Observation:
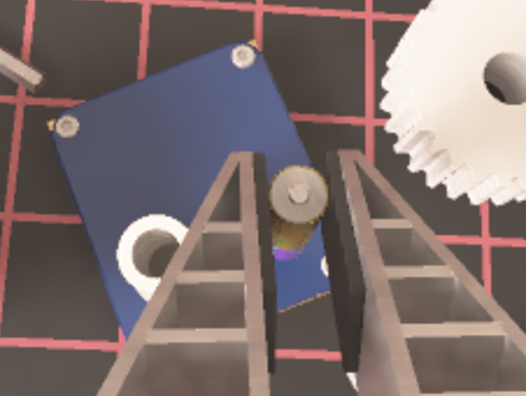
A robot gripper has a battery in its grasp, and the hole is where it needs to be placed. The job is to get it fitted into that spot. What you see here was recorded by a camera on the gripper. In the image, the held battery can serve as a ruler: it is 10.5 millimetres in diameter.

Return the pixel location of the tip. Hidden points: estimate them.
(283, 236)
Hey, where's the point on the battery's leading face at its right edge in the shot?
(307, 236)
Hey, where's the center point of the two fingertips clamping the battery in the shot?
(293, 190)
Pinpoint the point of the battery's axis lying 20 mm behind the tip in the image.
(289, 219)
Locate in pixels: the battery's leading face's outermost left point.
(260, 235)
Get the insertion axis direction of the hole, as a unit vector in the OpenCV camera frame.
[0.03, 0.22, 0.98]
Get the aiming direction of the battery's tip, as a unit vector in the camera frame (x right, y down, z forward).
[-0.01, 0.25, 0.97]
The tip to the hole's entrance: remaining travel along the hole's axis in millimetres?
Hard to tell when looking along the axis: about 0 to 8 mm. A side view would help.
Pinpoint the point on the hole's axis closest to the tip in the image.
(155, 252)
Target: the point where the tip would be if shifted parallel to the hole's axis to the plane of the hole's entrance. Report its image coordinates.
(283, 237)
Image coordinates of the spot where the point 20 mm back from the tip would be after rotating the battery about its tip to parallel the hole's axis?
(285, 223)
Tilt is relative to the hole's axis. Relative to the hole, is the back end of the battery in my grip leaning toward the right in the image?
Yes
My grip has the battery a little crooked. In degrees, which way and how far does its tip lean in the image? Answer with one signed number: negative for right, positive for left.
2.4°
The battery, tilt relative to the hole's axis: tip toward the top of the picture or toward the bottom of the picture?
Down
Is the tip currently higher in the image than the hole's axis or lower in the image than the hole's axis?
Higher
